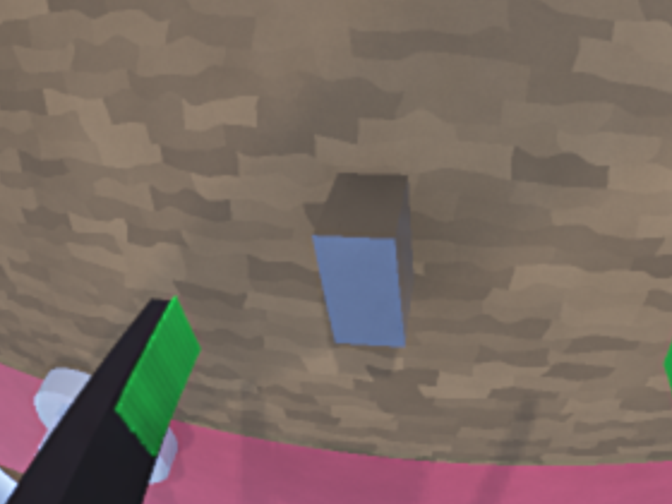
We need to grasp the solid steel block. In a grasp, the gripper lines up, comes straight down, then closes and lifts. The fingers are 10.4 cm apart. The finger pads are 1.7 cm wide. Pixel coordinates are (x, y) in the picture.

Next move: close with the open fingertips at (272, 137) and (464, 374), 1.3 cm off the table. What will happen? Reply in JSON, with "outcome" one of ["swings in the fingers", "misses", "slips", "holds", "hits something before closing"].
{"outcome": "holds"}
